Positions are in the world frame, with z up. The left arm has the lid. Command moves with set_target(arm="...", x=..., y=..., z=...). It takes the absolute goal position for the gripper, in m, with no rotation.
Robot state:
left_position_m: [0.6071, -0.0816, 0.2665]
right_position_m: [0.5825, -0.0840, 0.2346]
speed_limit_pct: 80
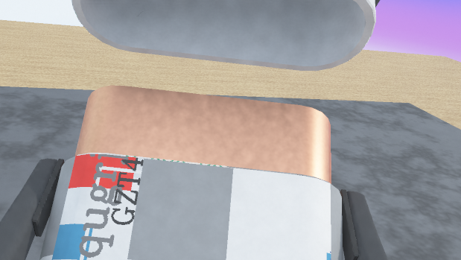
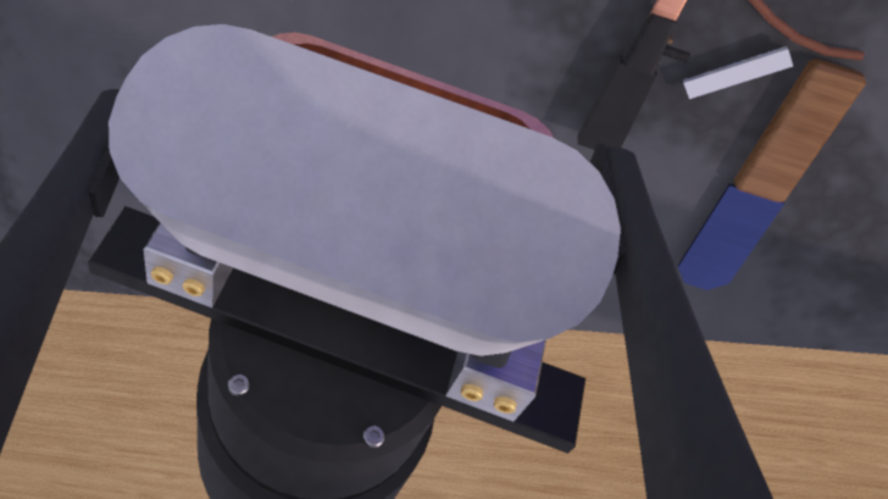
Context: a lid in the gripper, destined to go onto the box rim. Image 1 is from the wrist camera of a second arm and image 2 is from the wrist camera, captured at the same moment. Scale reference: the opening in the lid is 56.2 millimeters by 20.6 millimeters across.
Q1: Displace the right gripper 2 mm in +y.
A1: set_target(arm="right", x=0.5825, y=-0.0820, z=0.2346)
